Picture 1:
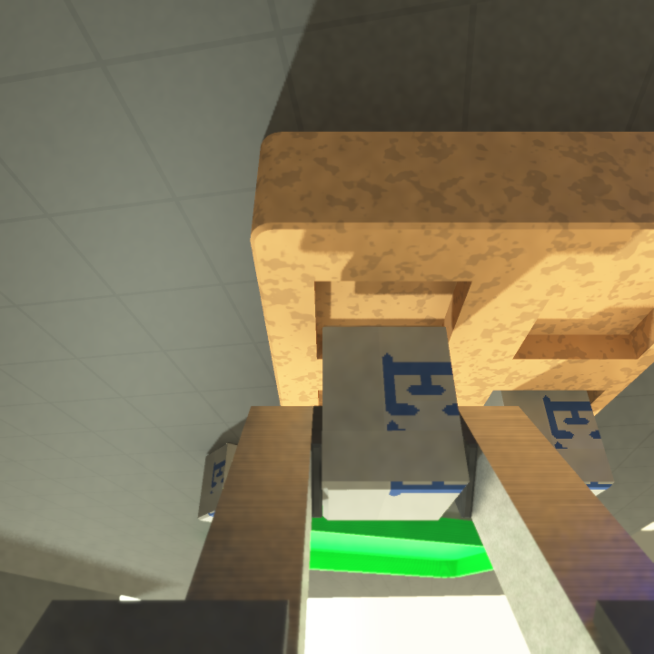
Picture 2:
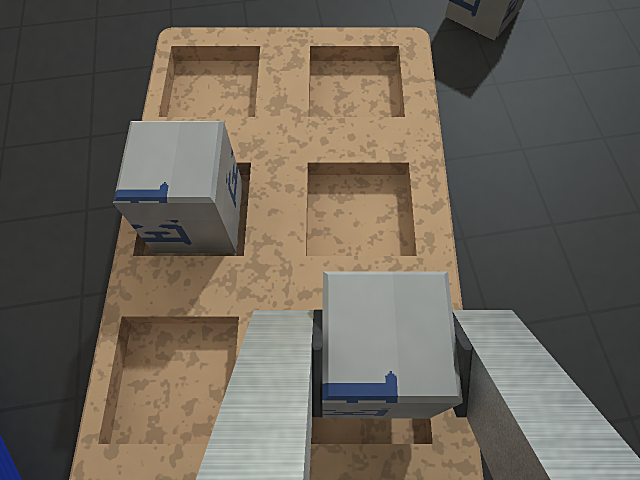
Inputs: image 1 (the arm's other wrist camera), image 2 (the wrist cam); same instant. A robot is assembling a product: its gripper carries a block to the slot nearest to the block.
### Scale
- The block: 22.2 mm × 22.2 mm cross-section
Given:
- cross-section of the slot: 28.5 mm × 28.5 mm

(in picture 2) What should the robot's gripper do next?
It's lined up and straight, so slide it straight in.
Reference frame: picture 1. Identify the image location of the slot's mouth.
(385, 324)
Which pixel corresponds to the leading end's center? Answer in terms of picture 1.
(378, 353)
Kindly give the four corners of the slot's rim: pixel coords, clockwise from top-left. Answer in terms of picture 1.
(314, 281), (472, 281), (442, 359), (316, 359)
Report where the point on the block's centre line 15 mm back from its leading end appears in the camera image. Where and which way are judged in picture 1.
(383, 424)
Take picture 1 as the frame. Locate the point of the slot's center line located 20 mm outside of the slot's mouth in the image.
(392, 416)
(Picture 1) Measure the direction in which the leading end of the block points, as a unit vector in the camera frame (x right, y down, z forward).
[0.00, -0.84, 0.55]
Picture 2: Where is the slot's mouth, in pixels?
(365, 376)
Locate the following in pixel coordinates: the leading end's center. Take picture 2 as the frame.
(374, 365)
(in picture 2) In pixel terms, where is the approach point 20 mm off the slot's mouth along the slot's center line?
(372, 359)
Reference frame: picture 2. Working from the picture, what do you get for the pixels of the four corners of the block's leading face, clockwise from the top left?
(328, 320), (416, 320), (423, 414), (328, 414)
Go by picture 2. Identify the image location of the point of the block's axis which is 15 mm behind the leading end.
(380, 350)
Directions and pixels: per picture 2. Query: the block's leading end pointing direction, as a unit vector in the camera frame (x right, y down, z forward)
[0.00, 0.43, 0.90]
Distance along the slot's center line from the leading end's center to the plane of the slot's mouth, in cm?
0.59 cm
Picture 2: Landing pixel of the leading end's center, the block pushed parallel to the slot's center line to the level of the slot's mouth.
(371, 370)
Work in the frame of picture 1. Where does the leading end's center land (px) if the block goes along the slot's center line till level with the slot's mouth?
(377, 328)
